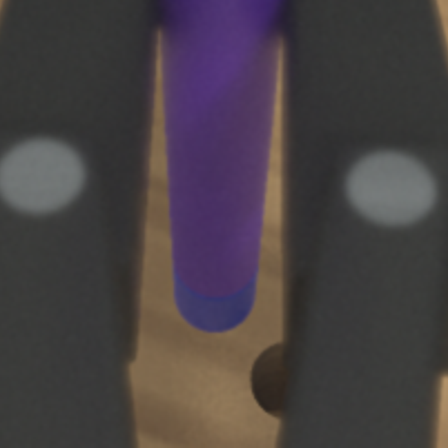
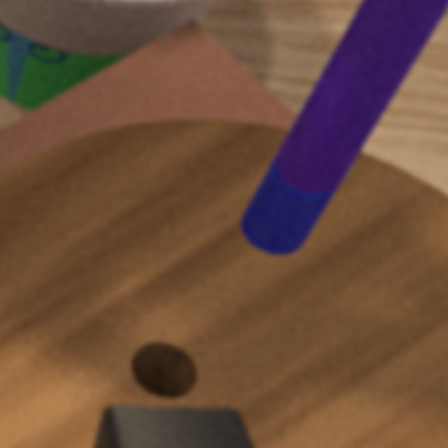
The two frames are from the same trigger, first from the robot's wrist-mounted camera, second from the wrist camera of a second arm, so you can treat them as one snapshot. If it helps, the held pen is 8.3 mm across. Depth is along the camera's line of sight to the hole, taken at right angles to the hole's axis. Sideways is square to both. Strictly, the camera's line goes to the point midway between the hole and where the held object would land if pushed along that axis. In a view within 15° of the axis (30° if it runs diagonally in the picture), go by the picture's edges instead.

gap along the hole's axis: 23.6 mm
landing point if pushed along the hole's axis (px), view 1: (212, 352)
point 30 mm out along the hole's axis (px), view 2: (237, 239)
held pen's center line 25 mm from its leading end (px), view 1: (216, 216)

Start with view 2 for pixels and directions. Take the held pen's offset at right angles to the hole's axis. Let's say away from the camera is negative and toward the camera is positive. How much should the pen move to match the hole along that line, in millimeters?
+8.8 mm
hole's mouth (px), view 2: (164, 370)

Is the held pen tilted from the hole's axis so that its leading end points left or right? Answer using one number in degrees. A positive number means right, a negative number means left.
0
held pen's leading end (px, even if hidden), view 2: (270, 233)
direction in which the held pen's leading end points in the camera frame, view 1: [0.00, 0.48, 0.87]
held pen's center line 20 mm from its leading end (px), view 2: (330, 131)
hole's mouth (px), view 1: (289, 380)

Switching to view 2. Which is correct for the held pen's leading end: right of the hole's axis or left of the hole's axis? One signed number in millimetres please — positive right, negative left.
3.0
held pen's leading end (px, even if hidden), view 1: (214, 295)
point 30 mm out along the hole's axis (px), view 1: (305, 308)
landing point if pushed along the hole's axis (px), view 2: (210, 335)

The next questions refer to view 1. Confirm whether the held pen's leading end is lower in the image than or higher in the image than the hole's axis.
higher

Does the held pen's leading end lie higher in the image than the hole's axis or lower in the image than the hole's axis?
higher
